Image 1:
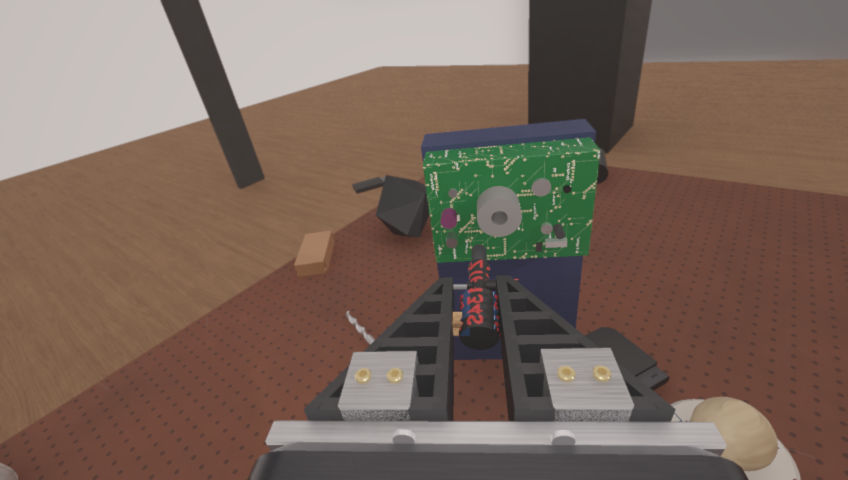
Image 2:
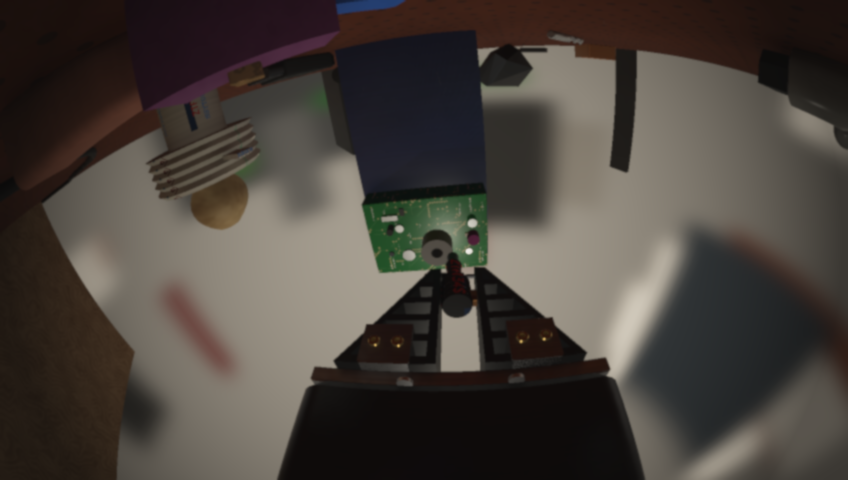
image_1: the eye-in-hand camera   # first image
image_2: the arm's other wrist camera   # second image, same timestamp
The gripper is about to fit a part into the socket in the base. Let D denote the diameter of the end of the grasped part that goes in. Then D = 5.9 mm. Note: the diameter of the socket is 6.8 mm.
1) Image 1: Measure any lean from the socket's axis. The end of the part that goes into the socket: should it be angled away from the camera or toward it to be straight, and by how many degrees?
Away from the camera, 7°

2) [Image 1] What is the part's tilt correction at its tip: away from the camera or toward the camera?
The tip needs 7° away from the camera.

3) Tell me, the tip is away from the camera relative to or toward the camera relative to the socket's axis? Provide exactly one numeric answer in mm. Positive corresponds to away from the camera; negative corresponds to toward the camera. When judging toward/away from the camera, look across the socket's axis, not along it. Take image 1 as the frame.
6.2
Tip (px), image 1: (478, 248)
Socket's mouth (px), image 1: (499, 218)
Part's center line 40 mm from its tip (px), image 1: (479, 330)
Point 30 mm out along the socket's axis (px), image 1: (504, 260)
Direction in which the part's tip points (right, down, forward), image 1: [0.09, -0.64, 0.76]
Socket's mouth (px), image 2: (437, 253)
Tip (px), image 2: (452, 255)
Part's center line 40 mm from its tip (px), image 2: (456, 302)
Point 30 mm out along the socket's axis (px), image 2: (436, 288)
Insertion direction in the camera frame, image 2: [0.04, -0.55, 0.84]
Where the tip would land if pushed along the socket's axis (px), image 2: (451, 242)
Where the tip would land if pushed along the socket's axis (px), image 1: (478, 232)

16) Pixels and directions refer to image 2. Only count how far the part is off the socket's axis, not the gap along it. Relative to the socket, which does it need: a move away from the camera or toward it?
away

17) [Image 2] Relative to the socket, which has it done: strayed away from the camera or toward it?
toward
